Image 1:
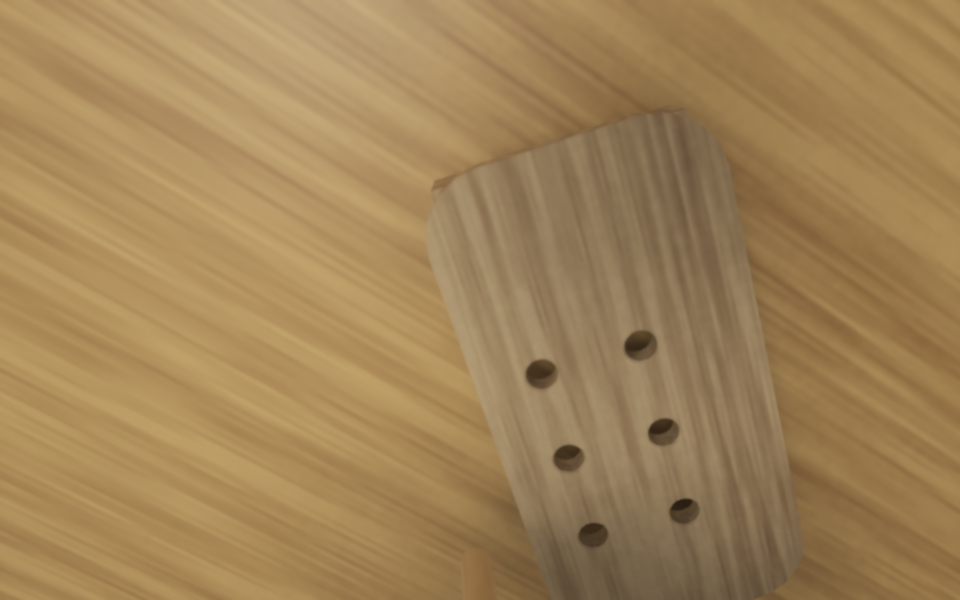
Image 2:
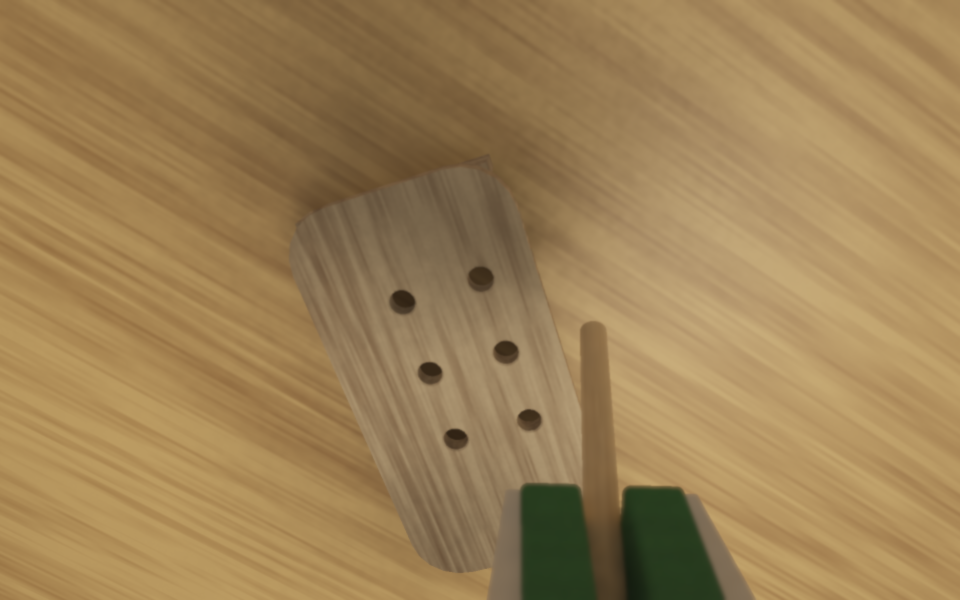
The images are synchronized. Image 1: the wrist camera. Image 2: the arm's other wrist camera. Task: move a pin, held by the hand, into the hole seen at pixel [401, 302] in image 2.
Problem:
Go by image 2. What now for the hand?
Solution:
Tilt the pin's tail end 2 deg to the right and 13 deg toward the viewer, pivoting on its tip. Move the pin 41.0 mm to the left and 3.2 mm away from the viewer. Then push it straight in.
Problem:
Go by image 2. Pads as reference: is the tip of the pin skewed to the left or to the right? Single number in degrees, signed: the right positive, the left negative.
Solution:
4
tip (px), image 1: [475, 562]
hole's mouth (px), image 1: [685, 512]
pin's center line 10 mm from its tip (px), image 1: [479, 592]
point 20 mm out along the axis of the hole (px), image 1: [718, 585]
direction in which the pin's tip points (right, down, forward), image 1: [-0.06, -0.11, 0.99]
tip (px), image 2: [593, 331]
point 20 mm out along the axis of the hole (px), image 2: [386, 339]
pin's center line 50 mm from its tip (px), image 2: [602, 540]
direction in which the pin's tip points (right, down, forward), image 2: [0.11, -0.55, 0.83]
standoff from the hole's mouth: 14.5 mm
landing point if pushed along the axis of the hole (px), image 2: [586, 305]
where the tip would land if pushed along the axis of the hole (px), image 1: [476, 511]
